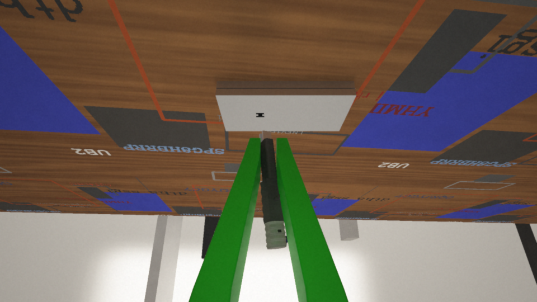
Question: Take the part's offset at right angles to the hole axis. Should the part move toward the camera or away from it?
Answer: away
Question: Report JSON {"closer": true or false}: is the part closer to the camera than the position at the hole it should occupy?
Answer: {"closer": true}
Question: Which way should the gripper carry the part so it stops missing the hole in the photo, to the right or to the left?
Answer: It should carry it to the left.
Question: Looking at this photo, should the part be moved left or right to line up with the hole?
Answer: It should be moved left.
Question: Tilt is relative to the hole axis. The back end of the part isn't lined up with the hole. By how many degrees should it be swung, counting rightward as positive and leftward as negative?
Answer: -5.5°
